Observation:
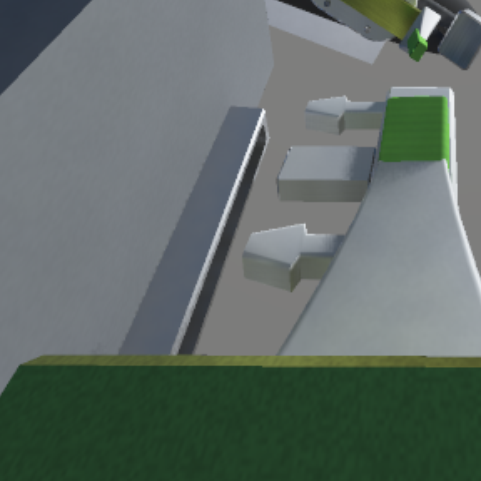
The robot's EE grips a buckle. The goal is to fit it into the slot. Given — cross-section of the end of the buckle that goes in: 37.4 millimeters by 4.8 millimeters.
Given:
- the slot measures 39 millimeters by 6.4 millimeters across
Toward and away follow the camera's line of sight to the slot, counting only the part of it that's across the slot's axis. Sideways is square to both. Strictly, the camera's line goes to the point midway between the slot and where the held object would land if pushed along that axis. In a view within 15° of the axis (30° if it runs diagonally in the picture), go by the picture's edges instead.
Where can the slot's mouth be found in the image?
(219, 257)
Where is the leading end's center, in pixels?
(283, 172)
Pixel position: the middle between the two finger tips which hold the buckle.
(422, 142)
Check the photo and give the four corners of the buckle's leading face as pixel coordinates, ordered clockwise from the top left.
(309, 99), (311, 118), (244, 280), (241, 255)
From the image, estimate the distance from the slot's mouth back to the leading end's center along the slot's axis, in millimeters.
4.6
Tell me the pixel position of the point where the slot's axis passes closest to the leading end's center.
(250, 259)
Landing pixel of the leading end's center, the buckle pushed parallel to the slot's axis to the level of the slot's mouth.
(258, 170)
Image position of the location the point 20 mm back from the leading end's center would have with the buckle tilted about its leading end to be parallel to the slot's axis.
(389, 179)
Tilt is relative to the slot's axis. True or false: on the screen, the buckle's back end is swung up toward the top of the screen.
True
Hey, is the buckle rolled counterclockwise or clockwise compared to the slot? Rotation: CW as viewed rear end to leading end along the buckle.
clockwise
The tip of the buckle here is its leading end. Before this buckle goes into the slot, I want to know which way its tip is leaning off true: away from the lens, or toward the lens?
Away from the lens
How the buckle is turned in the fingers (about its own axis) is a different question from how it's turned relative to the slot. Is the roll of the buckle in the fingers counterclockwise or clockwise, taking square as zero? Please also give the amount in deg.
13 deg clockwise
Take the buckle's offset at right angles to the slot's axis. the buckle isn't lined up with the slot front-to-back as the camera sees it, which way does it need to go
forward, toward the camera
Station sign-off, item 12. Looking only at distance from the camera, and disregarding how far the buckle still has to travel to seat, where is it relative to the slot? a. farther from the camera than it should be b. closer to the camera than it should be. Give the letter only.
a
